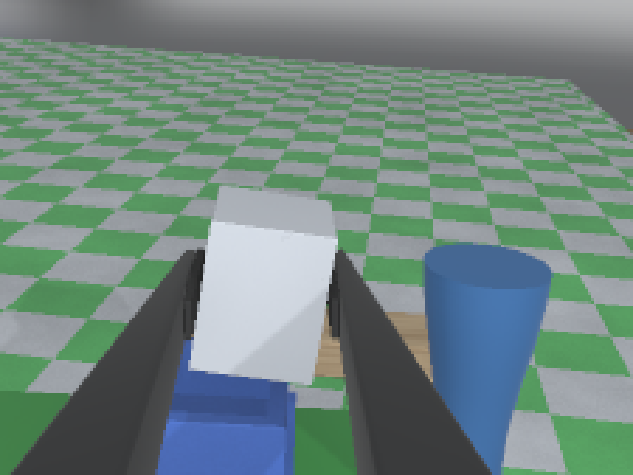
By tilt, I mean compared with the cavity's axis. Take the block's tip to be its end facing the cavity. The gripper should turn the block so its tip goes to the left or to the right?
So the tip goes to the right.

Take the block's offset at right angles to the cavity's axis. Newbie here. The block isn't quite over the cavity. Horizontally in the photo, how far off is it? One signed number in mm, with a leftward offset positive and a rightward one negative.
-10.2 mm

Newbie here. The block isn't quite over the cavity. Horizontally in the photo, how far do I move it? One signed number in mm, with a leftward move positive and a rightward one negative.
+10.2 mm
